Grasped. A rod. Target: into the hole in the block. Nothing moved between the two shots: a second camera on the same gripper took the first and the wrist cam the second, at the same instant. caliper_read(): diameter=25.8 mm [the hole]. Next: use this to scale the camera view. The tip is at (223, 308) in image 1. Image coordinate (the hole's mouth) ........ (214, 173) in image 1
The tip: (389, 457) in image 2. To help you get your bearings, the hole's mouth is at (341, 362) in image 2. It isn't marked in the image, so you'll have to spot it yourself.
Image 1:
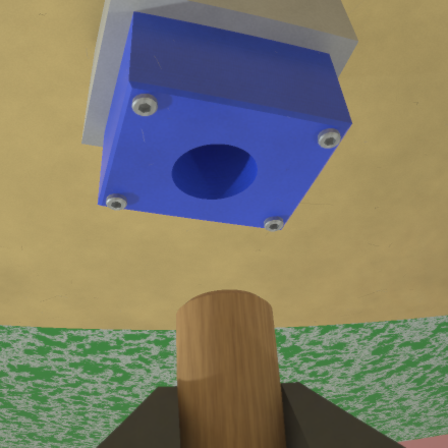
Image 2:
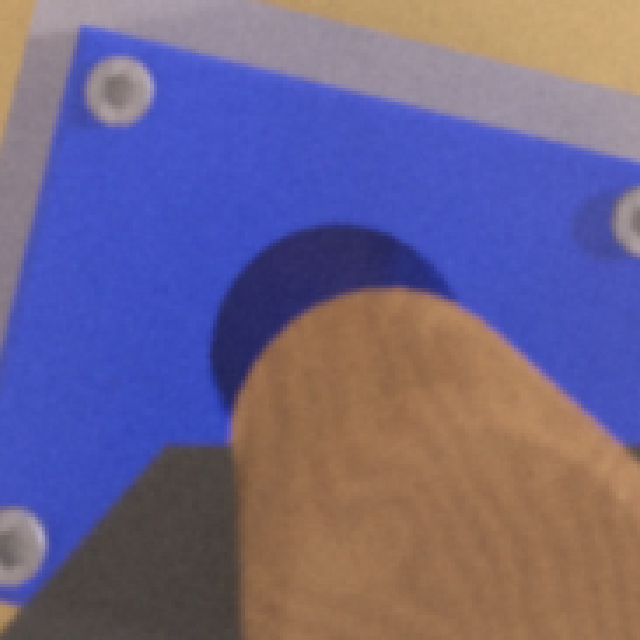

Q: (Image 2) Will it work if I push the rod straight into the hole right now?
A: Yes. It's lined up and straight, so guide it straight in.
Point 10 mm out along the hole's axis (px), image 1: (216, 199)
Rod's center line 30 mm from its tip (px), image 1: (230, 422)
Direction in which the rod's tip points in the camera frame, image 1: [0.00, -0.74, 0.67]
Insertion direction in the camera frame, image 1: [0.00, -0.74, 0.67]
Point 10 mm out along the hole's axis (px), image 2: (349, 379)
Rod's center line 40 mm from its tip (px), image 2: (460, 602)
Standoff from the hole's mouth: 44.9 mm
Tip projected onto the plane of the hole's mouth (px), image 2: (342, 365)
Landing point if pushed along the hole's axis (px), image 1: (214, 172)
